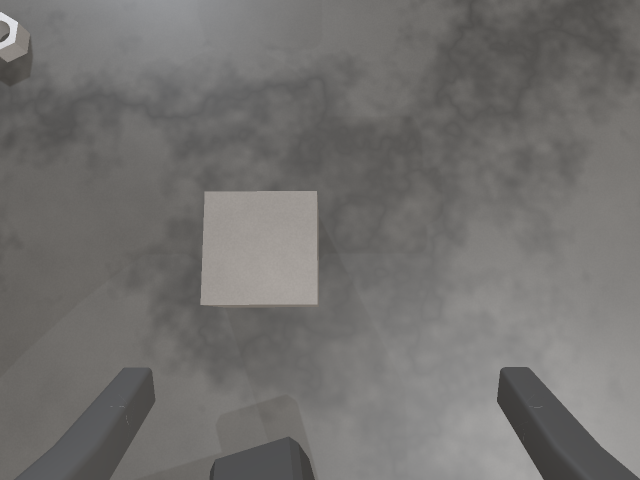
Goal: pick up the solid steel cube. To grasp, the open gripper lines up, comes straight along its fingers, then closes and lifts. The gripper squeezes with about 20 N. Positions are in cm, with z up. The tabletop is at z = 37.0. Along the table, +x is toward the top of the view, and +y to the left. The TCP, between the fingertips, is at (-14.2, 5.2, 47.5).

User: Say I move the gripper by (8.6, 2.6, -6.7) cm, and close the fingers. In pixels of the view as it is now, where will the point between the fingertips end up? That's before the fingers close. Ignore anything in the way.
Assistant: (263, 151)

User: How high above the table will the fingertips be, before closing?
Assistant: 3.8 cm

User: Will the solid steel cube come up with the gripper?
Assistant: No

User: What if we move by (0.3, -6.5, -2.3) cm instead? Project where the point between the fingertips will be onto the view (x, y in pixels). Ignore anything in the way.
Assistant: (544, 365)

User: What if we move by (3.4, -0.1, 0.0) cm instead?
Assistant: (328, 249)
